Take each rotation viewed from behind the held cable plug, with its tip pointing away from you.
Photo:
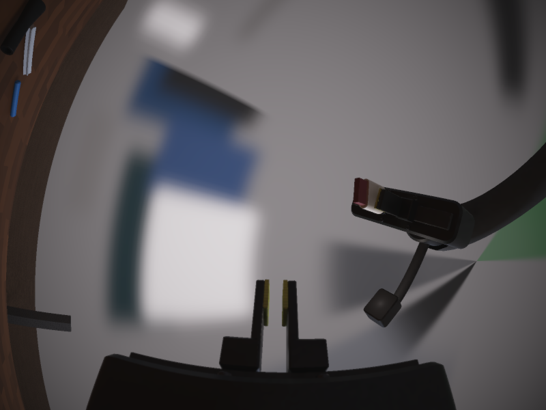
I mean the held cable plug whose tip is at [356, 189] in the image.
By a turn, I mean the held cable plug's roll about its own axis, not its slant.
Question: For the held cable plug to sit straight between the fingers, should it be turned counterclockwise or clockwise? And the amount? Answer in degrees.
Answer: Counterclockwise, 15.7°
